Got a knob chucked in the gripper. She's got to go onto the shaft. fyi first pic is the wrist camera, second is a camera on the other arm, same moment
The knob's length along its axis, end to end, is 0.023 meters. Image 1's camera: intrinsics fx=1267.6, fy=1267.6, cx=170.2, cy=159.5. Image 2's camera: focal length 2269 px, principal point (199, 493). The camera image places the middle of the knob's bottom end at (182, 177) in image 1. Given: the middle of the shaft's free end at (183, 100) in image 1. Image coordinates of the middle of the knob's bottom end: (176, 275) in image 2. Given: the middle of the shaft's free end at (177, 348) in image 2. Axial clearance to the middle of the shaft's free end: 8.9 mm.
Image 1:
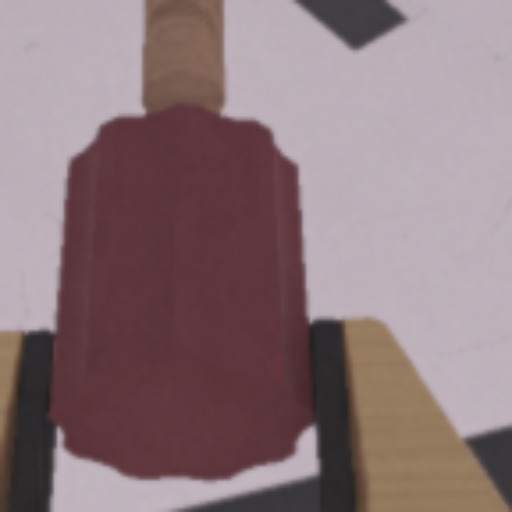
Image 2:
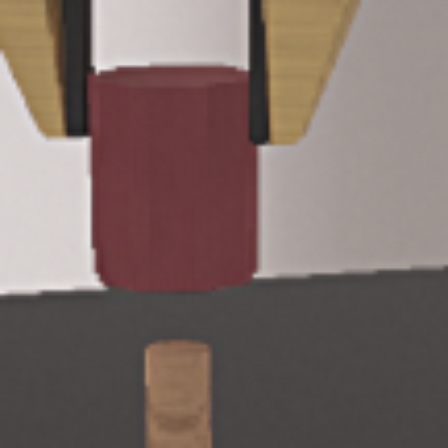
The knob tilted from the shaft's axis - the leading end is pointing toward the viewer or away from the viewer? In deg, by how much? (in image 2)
0°
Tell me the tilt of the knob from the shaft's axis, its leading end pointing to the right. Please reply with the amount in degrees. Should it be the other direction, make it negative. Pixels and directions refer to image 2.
0
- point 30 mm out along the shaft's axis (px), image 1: (181, 398)
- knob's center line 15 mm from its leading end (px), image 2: (174, 147)
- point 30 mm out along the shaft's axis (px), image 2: (173, 94)
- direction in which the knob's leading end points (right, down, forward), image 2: [0.01, 0.95, 0.31]
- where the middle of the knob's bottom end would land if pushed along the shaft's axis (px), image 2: (177, 348)
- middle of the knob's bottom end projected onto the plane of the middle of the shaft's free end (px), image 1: (183, 100)
